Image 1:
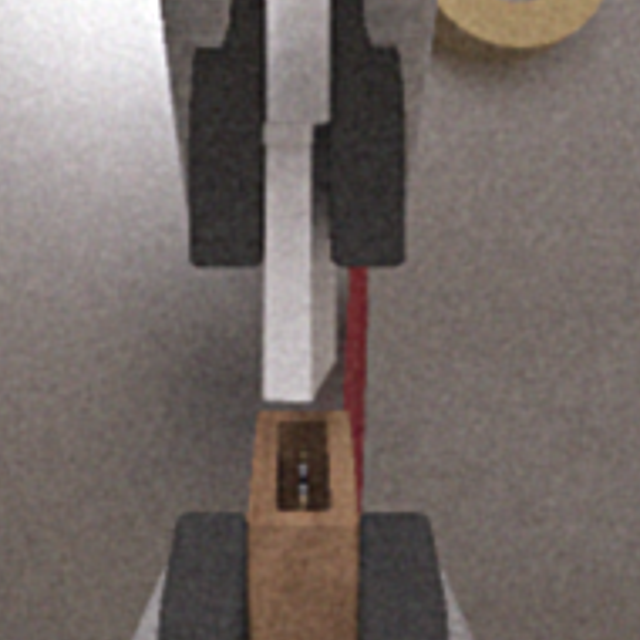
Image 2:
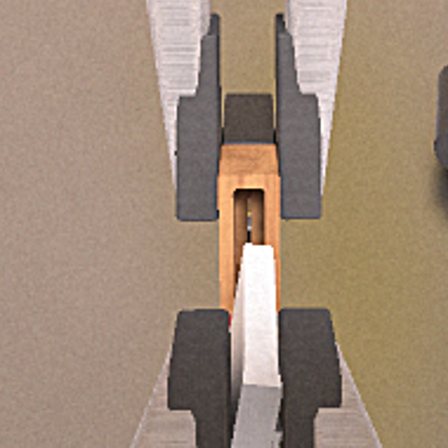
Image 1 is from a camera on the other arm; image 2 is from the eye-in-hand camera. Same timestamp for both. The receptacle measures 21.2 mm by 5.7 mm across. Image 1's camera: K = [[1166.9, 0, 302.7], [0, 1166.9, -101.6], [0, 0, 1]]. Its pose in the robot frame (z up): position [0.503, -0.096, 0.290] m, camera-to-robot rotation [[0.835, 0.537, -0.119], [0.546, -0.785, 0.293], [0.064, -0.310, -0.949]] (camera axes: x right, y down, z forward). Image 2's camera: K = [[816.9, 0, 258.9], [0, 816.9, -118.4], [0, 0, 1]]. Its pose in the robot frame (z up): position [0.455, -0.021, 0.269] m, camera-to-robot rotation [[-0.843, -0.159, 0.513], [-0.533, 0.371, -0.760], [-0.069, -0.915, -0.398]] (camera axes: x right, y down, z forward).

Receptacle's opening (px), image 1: [303, 462]
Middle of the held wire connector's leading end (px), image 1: [302, 379]
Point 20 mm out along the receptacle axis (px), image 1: [303, 275]
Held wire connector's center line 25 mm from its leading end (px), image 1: [302, 152]
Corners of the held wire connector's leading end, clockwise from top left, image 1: [295, 359], [336, 360], [310, 404], [263, 402]
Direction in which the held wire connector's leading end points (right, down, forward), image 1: [0.00, 0.99, -0.17]
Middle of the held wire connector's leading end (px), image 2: [250, 294]
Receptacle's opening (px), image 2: [249, 245]
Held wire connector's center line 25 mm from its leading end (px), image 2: [250, 427]
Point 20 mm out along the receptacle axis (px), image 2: [249, 317]
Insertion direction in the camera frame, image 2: [-0.01, -0.11, 0.99]
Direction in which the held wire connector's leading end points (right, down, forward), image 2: [-0.01, -0.26, 0.97]
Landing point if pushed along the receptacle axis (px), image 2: [250, 271]
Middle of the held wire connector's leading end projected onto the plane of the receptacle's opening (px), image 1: [302, 442]
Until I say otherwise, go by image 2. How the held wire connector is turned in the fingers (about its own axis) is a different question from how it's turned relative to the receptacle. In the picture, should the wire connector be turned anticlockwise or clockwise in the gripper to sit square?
anticlockwise
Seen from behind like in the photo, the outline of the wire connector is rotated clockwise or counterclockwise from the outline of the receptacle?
clockwise
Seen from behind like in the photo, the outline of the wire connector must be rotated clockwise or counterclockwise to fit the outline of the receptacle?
counterclockwise
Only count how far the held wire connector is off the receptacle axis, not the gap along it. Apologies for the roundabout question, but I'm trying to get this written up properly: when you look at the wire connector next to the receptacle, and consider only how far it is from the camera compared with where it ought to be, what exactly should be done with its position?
Move it closer to the camera
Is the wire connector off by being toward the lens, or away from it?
Away from the lens, 4.9 mm.
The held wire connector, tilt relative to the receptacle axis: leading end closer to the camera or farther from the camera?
Closer
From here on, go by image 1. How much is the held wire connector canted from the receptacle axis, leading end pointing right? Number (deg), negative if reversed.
0
